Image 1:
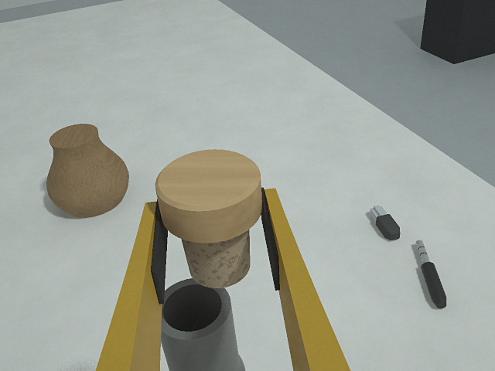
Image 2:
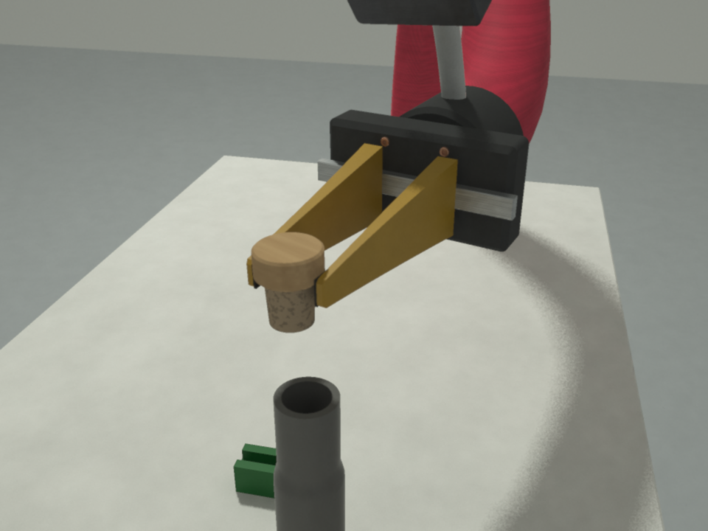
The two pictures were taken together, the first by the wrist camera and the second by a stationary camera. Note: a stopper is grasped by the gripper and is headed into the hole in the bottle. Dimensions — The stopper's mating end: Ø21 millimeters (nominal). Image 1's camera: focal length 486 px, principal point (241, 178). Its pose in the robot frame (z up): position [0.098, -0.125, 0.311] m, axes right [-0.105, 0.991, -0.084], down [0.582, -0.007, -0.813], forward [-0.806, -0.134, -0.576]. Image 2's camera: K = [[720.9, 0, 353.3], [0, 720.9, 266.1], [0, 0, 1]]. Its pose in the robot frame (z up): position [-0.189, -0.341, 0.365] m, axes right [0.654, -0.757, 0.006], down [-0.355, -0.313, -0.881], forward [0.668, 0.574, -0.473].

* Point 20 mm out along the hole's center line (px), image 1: (184, 268)
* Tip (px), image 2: (292, 320)
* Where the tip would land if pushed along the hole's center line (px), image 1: (228, 323)
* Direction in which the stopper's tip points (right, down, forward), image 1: [0.07, 0.82, 0.57]
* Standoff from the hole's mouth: 29.0 mm
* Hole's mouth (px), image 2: (306, 396)
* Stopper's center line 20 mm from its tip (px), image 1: (213, 216)
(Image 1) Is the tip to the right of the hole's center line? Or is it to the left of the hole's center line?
Right
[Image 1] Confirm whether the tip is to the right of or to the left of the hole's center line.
Right
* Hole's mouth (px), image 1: (192, 306)
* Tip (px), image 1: (219, 265)
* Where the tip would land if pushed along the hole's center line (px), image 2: (294, 375)
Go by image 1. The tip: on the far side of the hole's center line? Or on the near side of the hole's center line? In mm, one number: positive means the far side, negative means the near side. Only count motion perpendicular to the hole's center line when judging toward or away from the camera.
-11.0
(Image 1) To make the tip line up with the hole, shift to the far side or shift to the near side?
Far side
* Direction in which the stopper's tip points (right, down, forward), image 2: [0.01, 0.88, 0.48]
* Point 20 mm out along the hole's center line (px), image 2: (305, 358)
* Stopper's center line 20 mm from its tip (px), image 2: (289, 279)
